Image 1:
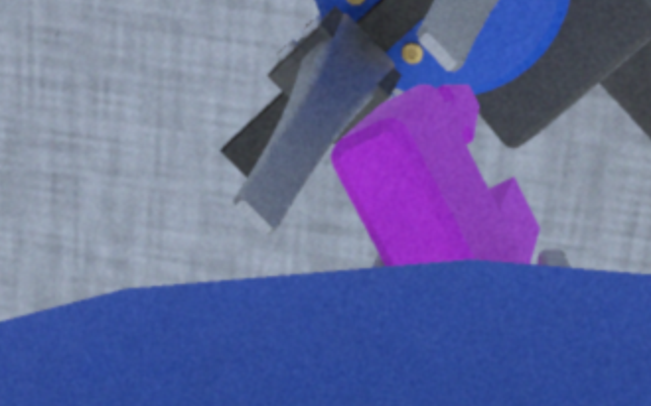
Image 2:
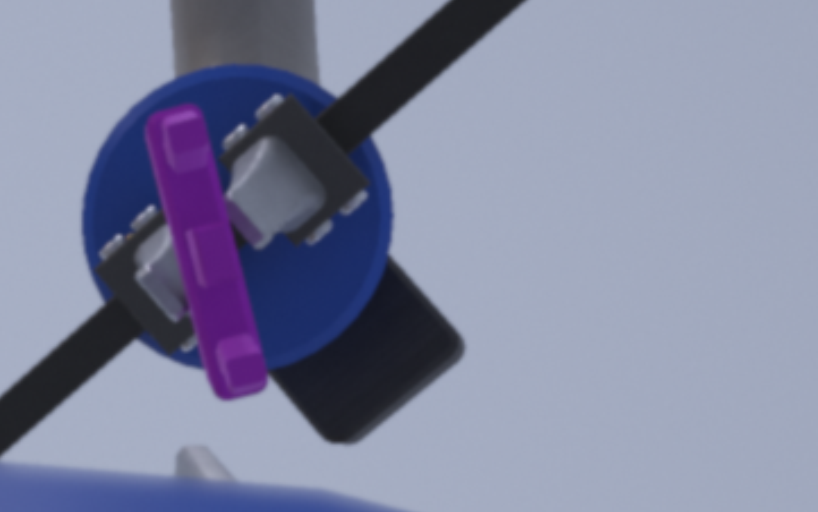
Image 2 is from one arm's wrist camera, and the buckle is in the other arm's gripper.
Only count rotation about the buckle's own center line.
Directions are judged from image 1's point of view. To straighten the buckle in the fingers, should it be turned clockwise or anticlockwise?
clockwise

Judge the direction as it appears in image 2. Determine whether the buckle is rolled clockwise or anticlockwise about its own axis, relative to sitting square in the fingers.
clockwise

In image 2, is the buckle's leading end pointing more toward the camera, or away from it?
toward

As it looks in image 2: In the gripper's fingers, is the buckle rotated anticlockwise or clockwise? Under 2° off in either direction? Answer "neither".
clockwise

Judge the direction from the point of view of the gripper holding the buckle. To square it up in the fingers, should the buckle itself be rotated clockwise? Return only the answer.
yes
